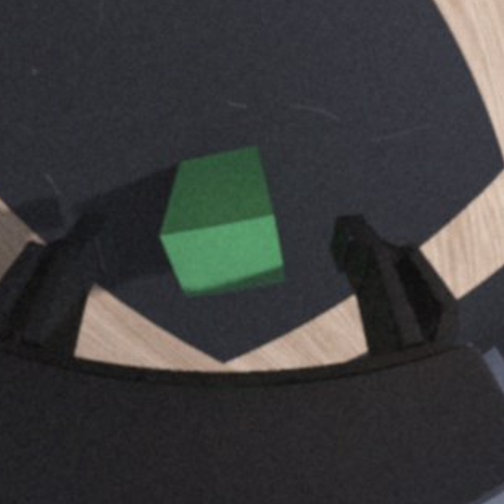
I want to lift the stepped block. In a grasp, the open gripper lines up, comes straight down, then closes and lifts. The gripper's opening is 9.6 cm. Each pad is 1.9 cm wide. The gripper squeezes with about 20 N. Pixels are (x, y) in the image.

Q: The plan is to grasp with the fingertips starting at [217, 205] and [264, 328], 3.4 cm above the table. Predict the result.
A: A finger hits the stepped block on the way in.
